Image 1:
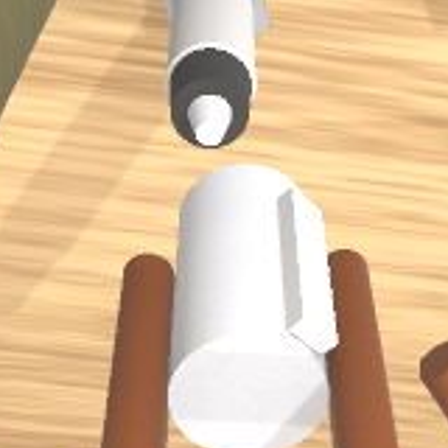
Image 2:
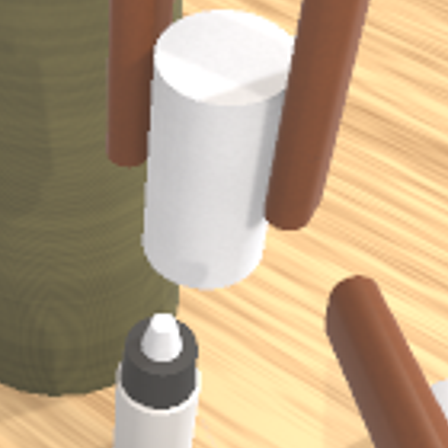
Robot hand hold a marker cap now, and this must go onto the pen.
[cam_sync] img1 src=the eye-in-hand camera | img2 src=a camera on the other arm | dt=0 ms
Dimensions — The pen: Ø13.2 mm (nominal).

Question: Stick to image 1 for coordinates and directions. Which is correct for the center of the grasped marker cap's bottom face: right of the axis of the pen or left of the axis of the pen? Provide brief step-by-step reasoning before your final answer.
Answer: Leading end at (244,219), pen at (209,134)
Gap along the axis ≈ 23.1 mm
Pushed straight on, it lands at (242,134)
Its miss has a component of 33.4 px right
Scale that way ≈ 6.81 px/mm
Offset = 33.4 / 6.81 = 4.9 mm
Answer: right
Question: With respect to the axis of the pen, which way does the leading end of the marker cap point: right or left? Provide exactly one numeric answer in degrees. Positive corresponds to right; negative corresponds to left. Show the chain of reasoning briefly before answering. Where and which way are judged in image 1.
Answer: Leading end at (244,219)
30 mm back along its center line: (247,367)
If it were straight, that would be at (247,367)
The difference has a component of 0.0 px left
At about 9.14 px/mm, that's 0.0 / 9.14 = 0.0 mm
Its rear end leans asin(0.0 / 30) = 0° that way
Answer: 0
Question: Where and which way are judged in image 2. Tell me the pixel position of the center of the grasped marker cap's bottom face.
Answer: (202,243)
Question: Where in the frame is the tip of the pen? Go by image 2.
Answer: (163,322)
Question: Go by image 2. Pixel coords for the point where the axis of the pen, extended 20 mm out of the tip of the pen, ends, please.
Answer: (171,243)
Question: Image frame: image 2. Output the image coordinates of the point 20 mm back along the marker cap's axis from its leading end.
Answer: (214,144)
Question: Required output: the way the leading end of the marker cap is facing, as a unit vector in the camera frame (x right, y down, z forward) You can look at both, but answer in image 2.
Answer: [0.04, 0.61, 0.79]
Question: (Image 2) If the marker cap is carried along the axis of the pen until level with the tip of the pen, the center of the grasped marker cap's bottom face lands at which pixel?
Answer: (190,335)
